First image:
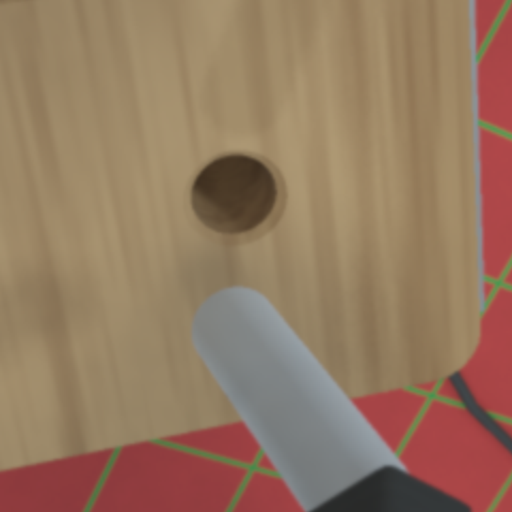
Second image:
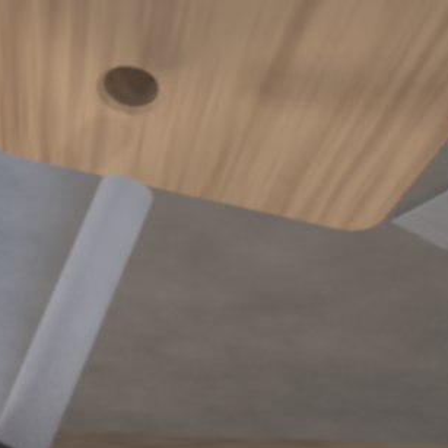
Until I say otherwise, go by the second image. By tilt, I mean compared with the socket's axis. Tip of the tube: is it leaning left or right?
Right.
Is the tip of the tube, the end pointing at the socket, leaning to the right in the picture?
Yes
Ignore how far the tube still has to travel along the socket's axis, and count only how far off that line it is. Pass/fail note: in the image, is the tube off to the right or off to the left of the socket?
Off to the right
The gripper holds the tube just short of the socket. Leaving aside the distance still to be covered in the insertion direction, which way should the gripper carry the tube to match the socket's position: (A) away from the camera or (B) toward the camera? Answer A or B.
A
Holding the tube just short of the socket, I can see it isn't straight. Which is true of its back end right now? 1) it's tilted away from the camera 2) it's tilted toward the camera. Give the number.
1
